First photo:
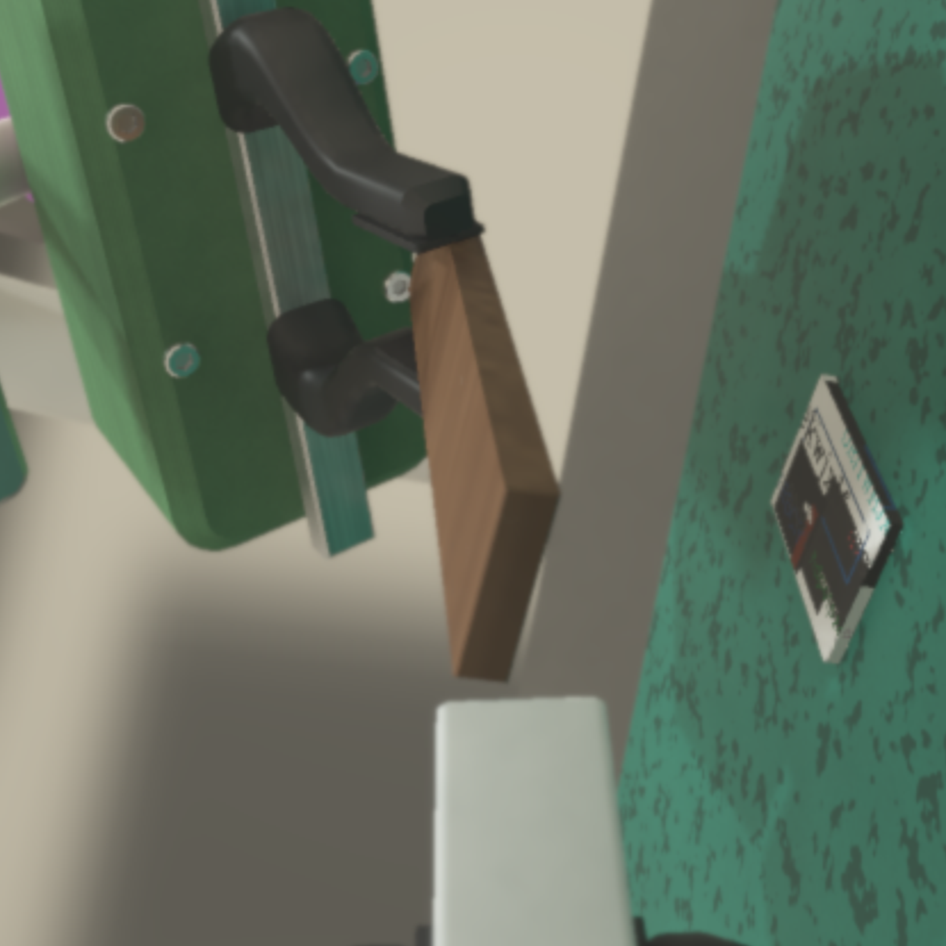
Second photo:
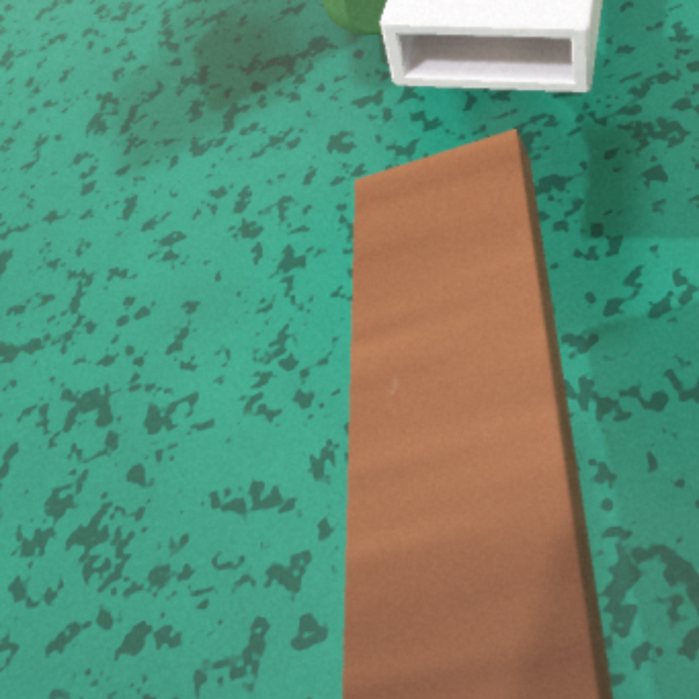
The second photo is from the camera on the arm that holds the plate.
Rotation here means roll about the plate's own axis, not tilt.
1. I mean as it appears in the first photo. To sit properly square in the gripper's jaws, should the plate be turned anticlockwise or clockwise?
Anticlockwise

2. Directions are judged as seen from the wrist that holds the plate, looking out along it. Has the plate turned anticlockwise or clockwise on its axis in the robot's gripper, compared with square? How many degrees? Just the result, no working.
Anticlockwise, 21 degrees
